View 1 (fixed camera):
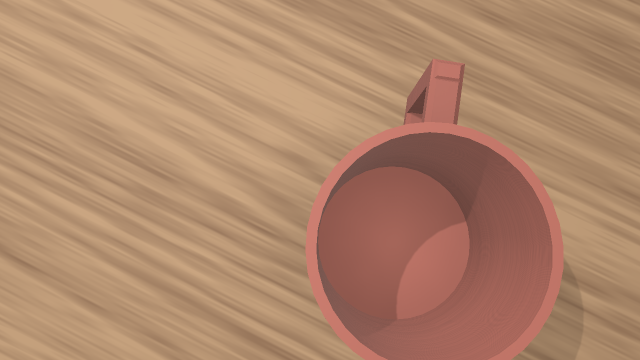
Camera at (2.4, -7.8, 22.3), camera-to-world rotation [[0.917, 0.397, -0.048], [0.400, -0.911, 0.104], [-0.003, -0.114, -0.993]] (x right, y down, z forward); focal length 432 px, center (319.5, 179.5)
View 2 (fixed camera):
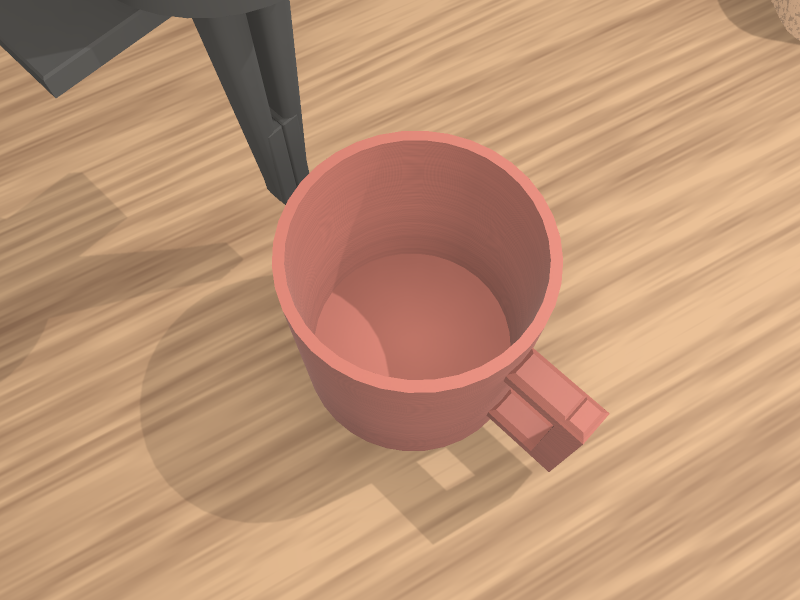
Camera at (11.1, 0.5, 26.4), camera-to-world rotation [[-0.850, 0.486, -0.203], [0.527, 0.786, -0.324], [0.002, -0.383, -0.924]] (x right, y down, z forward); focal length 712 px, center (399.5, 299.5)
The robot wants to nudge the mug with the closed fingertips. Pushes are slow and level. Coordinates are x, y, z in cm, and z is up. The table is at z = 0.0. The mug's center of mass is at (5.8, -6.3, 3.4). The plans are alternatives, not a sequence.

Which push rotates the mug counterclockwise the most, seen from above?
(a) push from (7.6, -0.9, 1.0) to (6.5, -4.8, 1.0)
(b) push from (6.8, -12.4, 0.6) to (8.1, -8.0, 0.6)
(b)
